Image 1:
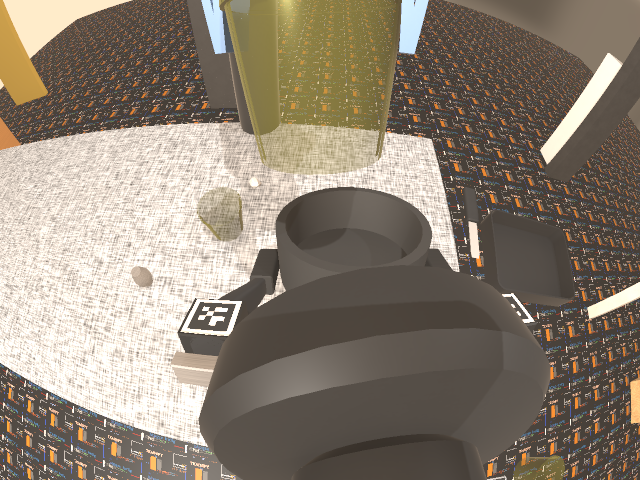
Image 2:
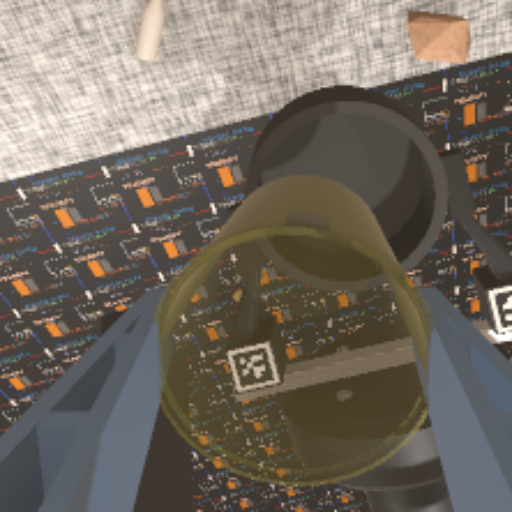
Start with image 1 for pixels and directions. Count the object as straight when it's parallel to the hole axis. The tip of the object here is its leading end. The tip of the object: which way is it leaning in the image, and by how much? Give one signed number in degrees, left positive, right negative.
-2°
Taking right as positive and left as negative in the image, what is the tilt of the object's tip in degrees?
2°
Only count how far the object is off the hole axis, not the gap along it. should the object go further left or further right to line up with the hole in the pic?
further right
